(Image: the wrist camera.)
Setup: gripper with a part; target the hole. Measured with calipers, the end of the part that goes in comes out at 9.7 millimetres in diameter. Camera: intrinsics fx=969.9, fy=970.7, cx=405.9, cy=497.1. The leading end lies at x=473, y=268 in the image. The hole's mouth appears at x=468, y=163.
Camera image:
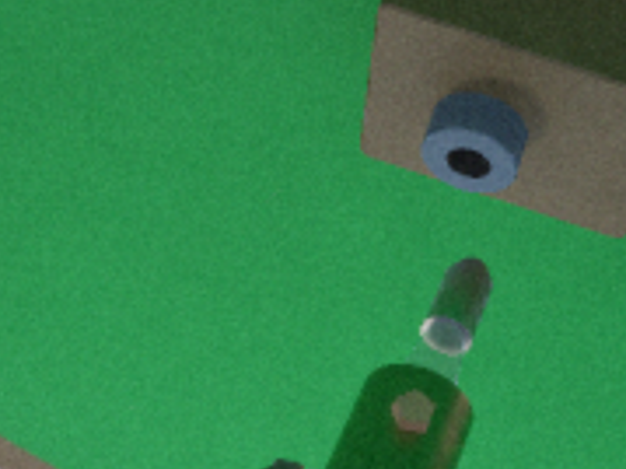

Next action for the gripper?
Swing the part's rear end 5° right and 17° away from the camera, pivoting on its leading end. Move the part 7.3 mm left and 9.2 mm away from the camera. Then push it straight in.
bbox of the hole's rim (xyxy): [446, 147, 491, 177]
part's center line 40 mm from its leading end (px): x=412, y=419
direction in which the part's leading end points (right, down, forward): [0.31, -0.78, 0.54]
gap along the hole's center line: 28.7 mm
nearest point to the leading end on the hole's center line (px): x=432, y=279
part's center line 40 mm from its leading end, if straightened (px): x=419, y=454
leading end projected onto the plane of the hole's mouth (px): x=509, y=147
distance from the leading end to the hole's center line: 11.7 mm
